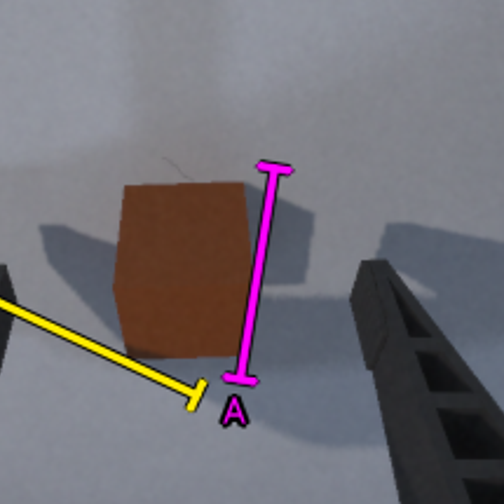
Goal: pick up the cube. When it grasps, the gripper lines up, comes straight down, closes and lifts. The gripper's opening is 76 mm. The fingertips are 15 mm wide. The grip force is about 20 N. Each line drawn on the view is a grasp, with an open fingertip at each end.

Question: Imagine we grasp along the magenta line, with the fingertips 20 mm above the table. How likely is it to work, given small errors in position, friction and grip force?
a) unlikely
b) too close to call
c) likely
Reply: c
